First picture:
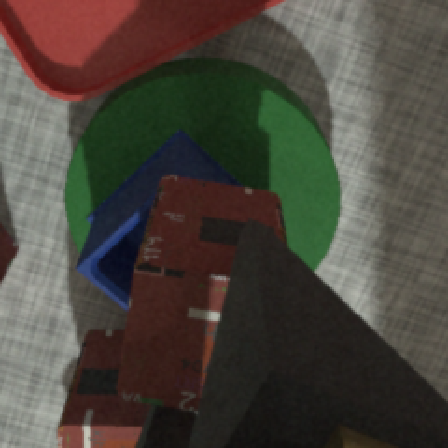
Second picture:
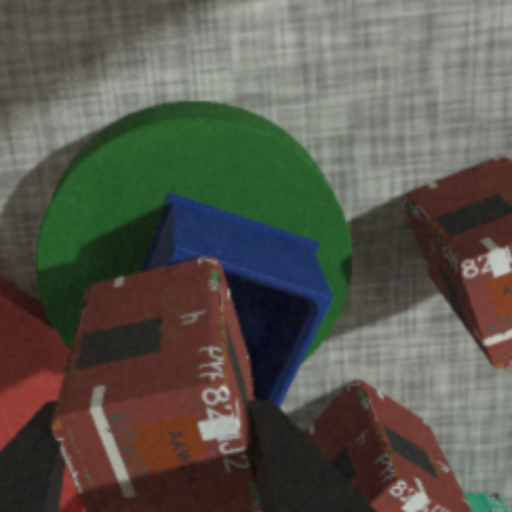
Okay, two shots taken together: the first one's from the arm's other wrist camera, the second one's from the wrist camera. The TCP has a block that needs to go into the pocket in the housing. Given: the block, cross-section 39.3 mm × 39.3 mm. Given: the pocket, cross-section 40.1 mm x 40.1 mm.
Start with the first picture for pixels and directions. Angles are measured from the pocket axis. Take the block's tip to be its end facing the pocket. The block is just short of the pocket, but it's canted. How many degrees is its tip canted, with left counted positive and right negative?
-2°
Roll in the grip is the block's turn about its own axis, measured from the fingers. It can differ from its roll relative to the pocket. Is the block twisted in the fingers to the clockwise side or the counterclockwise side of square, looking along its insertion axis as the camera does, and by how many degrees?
the counterclockwise side, 16 degrees
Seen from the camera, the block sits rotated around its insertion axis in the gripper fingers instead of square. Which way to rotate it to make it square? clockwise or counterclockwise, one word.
clockwise
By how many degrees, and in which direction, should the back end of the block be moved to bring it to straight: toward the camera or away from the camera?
3°, away from the camera
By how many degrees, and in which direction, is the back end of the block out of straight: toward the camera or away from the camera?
3°, toward the camera
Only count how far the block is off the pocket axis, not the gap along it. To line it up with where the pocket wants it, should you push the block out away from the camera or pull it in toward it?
Push out
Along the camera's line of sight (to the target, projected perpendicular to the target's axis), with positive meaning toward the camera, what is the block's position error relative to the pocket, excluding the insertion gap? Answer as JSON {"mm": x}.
{"mm": 13}
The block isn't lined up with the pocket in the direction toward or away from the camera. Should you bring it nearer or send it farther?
Farther
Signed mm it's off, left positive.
-11 mm
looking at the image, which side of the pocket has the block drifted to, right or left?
right
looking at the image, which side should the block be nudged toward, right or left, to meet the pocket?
left
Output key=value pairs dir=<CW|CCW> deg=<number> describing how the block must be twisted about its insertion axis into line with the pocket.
dir=CW deg=36
